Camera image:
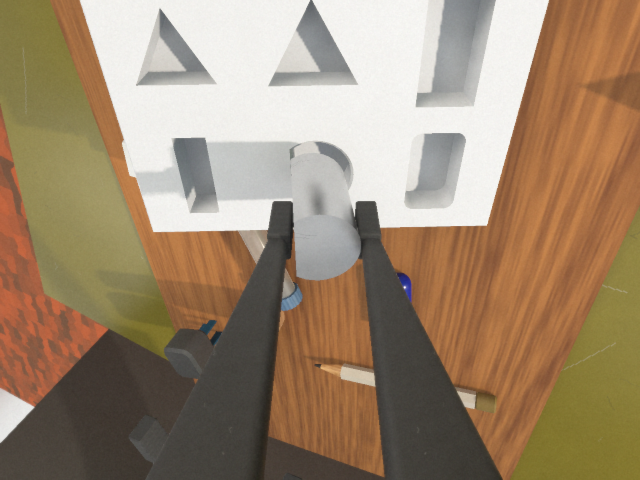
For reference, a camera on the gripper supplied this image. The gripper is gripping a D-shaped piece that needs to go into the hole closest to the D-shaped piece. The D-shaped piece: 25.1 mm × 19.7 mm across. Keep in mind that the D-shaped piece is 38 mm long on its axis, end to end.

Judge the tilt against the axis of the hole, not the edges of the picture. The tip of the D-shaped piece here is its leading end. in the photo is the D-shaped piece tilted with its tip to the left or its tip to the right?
left
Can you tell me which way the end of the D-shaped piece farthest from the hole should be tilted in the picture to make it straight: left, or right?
Left
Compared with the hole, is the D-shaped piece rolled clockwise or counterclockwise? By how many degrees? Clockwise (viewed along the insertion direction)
0.5° clockwise
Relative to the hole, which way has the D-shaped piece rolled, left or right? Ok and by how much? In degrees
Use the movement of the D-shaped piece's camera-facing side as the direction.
0.5° right
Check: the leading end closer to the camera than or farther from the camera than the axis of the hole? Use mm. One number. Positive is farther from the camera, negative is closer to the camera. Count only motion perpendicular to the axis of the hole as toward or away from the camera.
-2.3
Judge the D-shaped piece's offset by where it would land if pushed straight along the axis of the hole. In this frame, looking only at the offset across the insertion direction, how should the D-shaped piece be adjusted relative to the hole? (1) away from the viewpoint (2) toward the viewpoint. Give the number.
1
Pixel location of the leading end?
[311, 183]
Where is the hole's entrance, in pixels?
[315, 175]
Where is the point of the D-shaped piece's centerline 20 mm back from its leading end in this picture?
[315, 215]
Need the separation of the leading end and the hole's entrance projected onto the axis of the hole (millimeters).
9.7
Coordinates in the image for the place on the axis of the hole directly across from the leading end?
[315, 189]
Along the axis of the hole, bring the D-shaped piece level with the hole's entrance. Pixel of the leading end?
[311, 170]
